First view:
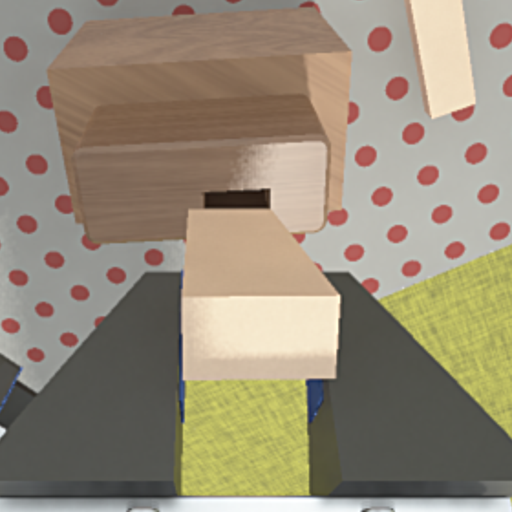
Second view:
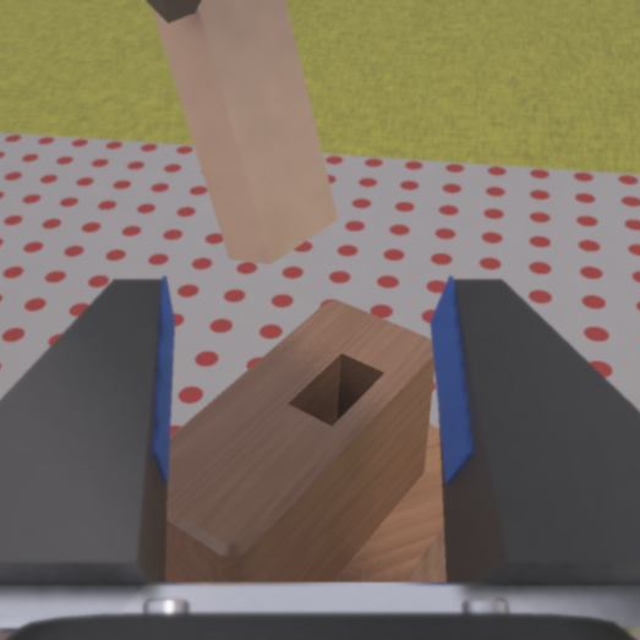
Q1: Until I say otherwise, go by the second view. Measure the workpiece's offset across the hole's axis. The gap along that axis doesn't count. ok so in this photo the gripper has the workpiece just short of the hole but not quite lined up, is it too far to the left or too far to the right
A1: too far to the left

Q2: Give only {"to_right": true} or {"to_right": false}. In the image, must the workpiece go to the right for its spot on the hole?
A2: {"to_right": true}

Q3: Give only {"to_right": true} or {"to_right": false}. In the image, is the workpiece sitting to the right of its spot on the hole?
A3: {"to_right": false}

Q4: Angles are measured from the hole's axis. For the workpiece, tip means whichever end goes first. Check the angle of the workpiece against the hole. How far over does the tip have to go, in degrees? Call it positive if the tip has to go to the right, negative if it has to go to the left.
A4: -12.6°

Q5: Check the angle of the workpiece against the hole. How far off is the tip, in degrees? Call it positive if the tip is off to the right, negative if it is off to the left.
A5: +12.6°

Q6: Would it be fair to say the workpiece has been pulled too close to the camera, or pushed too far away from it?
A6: pushed

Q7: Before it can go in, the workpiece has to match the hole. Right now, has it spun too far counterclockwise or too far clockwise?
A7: clockwise

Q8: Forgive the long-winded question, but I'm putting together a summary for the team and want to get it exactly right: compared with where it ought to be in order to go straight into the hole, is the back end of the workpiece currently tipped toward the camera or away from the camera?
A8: Away

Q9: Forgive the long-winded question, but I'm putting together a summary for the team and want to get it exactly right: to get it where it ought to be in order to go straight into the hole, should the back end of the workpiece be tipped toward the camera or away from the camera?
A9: Toward

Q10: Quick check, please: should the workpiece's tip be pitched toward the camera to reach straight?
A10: No
